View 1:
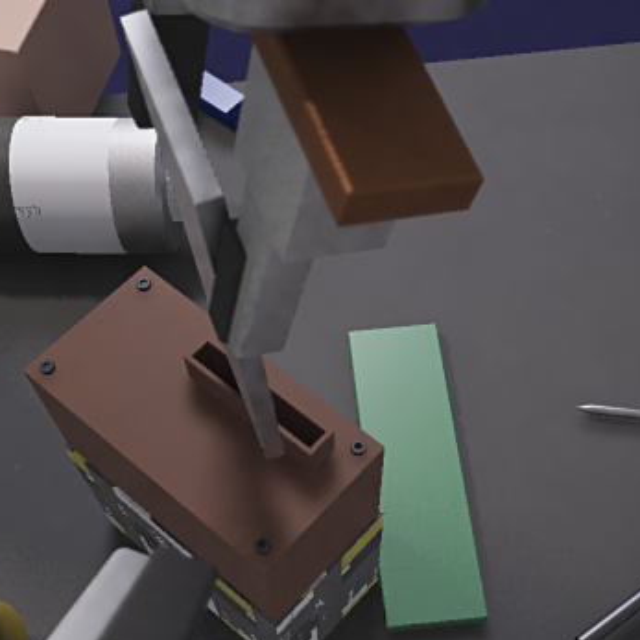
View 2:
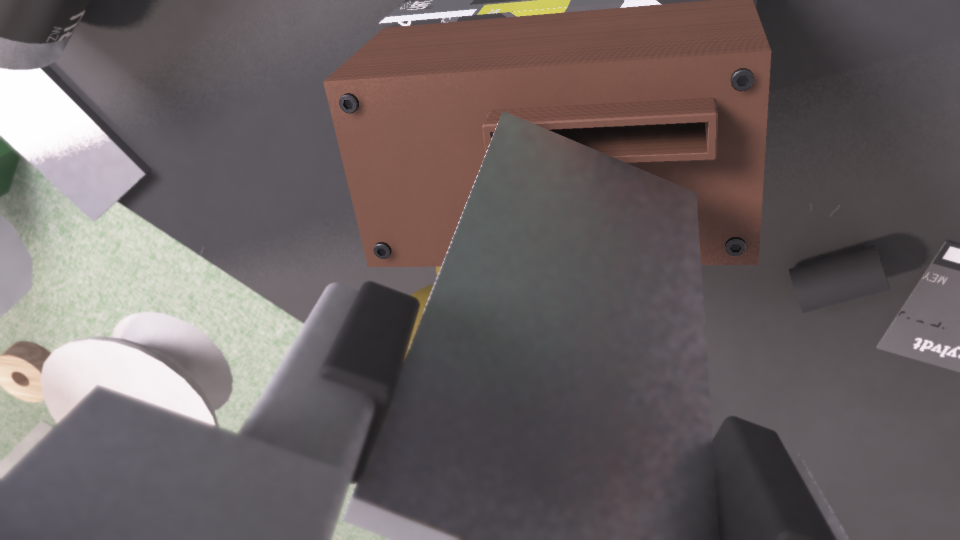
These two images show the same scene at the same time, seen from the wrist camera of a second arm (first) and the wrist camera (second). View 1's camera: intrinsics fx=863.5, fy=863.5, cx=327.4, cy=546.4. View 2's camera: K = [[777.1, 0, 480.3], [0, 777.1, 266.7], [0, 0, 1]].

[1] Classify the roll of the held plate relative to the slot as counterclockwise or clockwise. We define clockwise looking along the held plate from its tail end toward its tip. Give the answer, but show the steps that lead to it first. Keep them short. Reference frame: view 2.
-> Across its tip, its midline runs from (498,120) to (690,201)
Matched to the slot, that would run from (493,165) to (704,156)
So it's rolled about 28° clockwise
So: clockwise
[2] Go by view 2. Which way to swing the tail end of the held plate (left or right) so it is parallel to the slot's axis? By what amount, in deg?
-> 1 degree left
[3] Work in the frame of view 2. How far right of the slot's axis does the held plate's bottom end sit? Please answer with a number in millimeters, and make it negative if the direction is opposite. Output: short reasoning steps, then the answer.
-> Tip at (595,161), slot at (596,142)
Gap along the axis ≈ 4.4 mm
Pushed straight in, it lands at (597,153)
Its miss has a component of 2.2 px right
Scale that way ≈ 4.62 px/mm
Offset = 2.2 / 4.62 = 0.5 mm
So: +0.5
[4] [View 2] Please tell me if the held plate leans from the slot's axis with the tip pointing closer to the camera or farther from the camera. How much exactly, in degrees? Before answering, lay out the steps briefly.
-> If it were straight, the held plate would be seen about 25° from end-on
It's seen about 28° from end-on
Its tail end leans 28 - 25 = 3° farther from the camera, so its tip points closer to the camera
So: 3 degrees closer
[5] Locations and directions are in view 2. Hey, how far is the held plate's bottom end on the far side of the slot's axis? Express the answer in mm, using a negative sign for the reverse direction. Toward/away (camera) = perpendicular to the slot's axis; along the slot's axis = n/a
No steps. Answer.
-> +2.4
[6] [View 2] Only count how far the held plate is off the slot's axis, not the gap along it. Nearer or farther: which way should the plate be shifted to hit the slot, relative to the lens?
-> Nearer
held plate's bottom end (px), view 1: (249,390)
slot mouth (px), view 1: (257,393)
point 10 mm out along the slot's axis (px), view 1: (254,373)
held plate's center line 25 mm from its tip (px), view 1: (236,341)
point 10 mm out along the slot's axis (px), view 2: (592,161)
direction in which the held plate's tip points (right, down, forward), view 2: [0.19, -0.58, 0.79]
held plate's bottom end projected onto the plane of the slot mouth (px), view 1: (251,398)
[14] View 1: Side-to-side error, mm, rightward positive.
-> -2.0 mm
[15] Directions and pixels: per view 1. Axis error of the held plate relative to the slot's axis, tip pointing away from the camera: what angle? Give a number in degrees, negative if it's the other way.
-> +3
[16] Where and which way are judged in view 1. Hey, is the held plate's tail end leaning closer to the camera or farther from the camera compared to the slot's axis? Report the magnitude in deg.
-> 3 degrees closer
